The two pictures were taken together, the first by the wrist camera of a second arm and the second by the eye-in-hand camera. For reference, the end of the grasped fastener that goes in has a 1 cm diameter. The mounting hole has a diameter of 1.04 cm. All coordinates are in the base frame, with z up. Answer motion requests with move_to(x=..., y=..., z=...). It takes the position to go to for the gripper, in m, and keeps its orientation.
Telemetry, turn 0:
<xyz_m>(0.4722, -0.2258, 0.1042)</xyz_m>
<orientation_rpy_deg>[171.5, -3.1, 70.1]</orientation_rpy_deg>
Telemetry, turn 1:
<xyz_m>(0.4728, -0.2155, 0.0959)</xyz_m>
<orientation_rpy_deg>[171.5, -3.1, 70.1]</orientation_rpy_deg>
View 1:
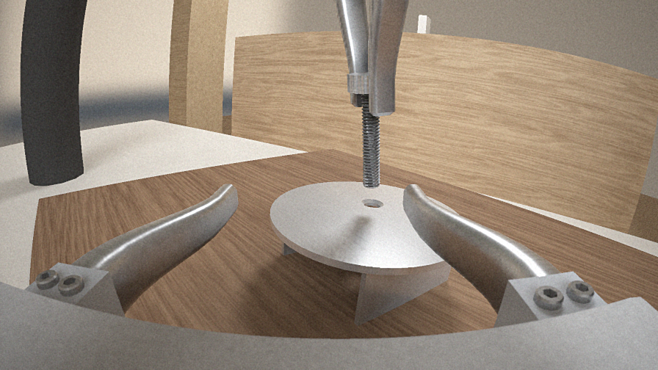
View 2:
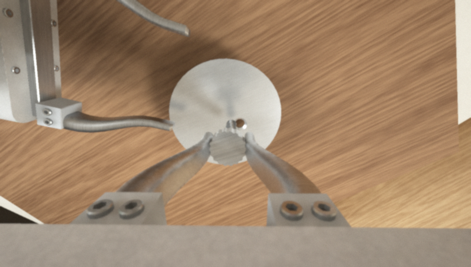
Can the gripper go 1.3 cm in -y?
move_to(x=0.4728, y=-0.2285, z=0.0959)
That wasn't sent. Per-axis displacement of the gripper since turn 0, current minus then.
(0.0006, 0.0103, -0.0083)
